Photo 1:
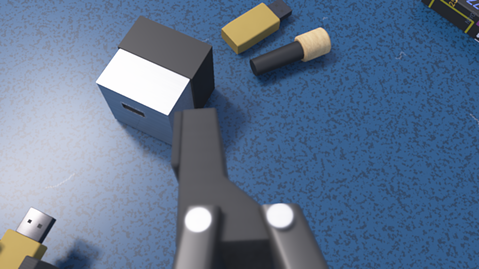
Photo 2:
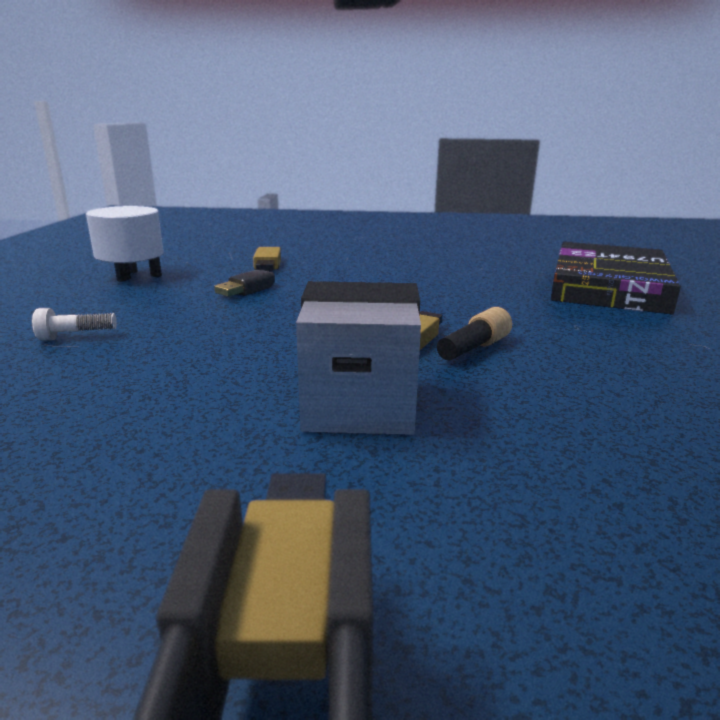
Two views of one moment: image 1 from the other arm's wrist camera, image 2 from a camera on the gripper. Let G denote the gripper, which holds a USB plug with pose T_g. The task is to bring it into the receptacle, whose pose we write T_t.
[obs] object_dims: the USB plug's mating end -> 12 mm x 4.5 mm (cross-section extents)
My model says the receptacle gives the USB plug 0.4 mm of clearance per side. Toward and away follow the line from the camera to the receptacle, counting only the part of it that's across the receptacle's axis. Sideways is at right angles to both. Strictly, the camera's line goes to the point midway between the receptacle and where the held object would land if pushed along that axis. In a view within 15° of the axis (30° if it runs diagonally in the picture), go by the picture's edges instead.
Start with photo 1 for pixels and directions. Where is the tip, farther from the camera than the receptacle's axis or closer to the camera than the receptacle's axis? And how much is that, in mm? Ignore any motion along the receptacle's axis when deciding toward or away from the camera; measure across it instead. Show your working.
Photo 1: tip at (43, 213), receptacle at (133, 110)
Photo 2: tip at (299, 480), receptacle at (351, 364)
Let g be the gap along the axis, d the offset away from photo 1's camera, and s the offset to the right in photo 1
s ≈ -8.0 mm
In photo 1 it looks 60.7 mm out along the axis: 0.95 g + 0.31 d + 0.01 s = 60.7
In photo 2 it looks 26.8 mm out along the axis: 0.41 g + 0.86 d + 0.3 s = 26.8
Solving: g = 62.6 mm, d = 4.1 mm
Answer: 4.1 mm farther
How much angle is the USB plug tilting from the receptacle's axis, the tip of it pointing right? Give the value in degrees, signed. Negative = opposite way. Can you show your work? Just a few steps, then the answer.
Tip at (43, 213)
20 mm back along its center line: (18, 254)
If it were straight, that would be at (16, 253)
The difference has a component of 1.8 px right
At about 2.39 px/mm, that's 1.8 / 2.39 = 0.8 mm
Its tail end leans asin(0.8 / 20) = 2° that way, so its tip points left
Answer: -2
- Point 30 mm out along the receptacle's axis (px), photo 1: (100, 160)
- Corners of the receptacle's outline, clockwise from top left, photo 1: (121, 102), (143, 113), (145, 117), (123, 107)
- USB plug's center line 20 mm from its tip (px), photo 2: (289, 545)
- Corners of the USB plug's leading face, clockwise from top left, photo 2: (271, 472), (326, 472), (326, 489), (272, 489)
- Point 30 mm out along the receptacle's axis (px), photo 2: (347, 409)
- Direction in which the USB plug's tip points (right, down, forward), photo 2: [0.00, -0.43, 0.90]
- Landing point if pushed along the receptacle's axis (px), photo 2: (324, 364)
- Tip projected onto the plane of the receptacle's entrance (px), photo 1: (118, 103)
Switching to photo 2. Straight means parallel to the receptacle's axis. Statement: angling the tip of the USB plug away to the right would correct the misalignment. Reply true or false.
true
